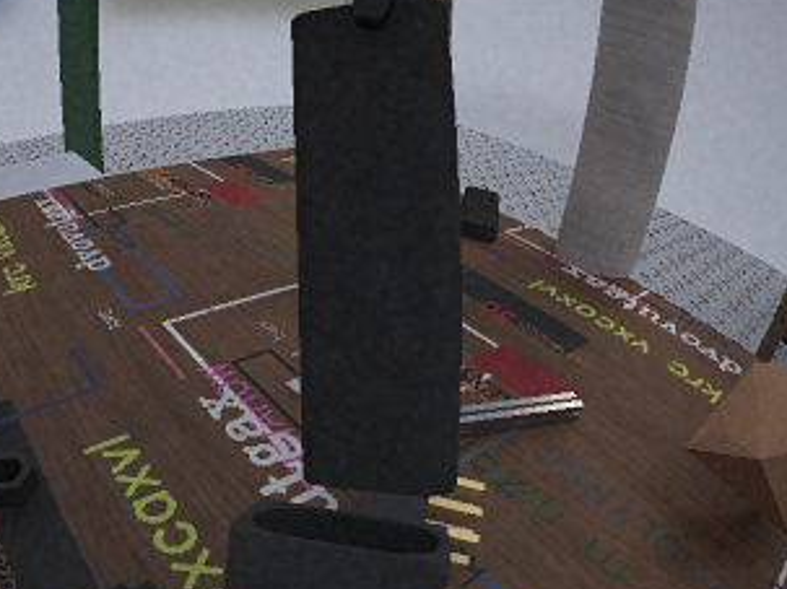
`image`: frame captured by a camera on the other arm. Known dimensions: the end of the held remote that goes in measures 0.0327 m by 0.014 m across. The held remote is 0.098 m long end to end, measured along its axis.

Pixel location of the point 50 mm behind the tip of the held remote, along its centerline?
(378, 237)
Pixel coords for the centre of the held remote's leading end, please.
(379, 480)
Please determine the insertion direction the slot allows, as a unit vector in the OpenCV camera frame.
[-0.11, 0.99, 0.07]
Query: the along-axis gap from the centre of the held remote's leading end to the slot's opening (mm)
9.8 mm
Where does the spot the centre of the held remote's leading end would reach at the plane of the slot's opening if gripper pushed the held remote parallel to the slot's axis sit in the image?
(372, 525)
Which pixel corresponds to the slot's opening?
(345, 528)
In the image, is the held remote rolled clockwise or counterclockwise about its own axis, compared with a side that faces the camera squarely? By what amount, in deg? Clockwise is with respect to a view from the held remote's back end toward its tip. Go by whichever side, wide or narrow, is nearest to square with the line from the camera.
clockwise, 15 degrees
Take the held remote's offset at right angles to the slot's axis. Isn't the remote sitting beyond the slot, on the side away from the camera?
Yes
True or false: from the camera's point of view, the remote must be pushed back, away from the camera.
False
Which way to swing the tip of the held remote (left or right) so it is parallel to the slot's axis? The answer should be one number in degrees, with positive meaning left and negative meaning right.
7
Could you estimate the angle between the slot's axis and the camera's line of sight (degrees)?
72 degrees
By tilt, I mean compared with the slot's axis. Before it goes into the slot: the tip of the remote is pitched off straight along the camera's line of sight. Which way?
Away from the lens
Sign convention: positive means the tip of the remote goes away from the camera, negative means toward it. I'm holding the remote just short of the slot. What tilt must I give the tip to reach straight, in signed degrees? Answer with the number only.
-6
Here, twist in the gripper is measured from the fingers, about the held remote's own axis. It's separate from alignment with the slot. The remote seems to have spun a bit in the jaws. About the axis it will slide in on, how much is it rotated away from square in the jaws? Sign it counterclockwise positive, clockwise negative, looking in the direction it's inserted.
-11°
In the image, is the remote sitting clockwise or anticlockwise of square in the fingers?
clockwise
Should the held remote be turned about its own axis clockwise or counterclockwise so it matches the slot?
counterclockwise
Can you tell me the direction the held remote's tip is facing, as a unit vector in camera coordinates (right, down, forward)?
[0.03, 0.99, 0.16]
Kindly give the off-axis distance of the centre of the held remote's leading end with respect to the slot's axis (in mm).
7.2 mm
